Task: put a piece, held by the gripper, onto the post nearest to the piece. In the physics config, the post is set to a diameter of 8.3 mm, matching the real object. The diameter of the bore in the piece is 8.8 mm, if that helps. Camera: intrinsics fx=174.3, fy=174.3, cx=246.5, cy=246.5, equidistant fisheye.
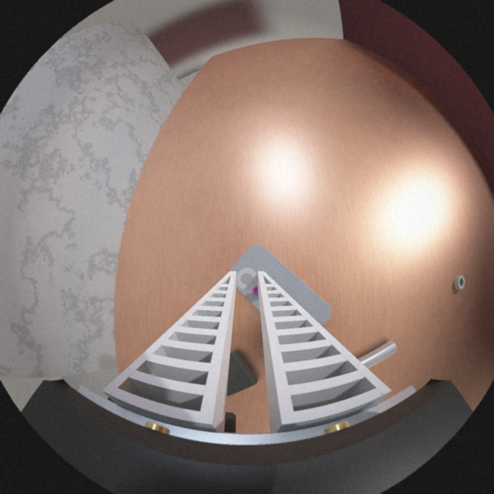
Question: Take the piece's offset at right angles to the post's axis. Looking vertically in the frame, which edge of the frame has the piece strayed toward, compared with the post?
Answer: The top edge
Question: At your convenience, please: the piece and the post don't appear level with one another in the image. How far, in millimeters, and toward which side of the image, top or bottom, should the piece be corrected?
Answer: Toward the bottom, 7.2 mm
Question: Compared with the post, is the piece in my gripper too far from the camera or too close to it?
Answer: It's too far from the camera.
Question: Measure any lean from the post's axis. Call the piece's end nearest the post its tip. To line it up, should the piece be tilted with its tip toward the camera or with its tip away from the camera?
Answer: Tilt it 19° with its tip toward the camera.
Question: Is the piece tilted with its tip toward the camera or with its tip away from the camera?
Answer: It's tilted 19° with its tip away from the camera.
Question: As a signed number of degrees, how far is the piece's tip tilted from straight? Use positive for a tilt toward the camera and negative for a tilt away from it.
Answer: -19°
